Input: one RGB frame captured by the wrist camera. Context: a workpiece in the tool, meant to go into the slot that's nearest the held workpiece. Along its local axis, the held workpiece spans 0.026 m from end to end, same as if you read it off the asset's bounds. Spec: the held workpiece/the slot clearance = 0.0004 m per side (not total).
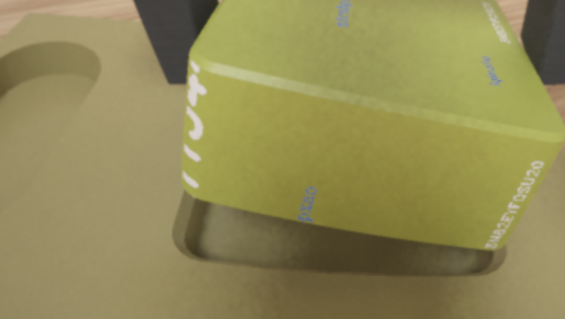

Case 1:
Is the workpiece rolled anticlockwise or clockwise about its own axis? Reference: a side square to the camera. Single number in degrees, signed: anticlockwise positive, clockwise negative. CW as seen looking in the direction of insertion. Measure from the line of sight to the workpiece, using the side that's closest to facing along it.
8
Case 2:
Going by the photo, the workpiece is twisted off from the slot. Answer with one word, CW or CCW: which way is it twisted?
CW
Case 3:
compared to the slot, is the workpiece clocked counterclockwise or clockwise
clockwise
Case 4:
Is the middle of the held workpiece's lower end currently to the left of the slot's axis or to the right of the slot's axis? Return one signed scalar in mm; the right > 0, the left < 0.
1
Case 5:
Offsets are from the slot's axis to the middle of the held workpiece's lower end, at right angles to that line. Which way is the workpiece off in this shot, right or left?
It's off to the right.
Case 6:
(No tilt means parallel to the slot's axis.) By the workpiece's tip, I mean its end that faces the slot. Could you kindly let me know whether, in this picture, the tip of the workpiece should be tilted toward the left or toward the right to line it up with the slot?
The tip should be tilted toward the right.
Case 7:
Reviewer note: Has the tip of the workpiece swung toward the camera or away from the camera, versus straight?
The tip has swung 3° toward the camera.
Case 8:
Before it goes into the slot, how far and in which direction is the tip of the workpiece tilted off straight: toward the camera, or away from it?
3° toward the camera
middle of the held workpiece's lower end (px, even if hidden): (352, 130)
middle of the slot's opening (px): (342, 155)
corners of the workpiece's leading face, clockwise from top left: (246, 39), (459, 86), (503, 251), (181, 194)
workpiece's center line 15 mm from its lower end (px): (370, 68)
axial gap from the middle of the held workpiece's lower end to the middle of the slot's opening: 8 mm
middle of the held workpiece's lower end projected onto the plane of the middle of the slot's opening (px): (349, 158)
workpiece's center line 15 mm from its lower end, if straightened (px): (359, 68)
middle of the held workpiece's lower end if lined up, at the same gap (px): (345, 127)
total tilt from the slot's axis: 9°
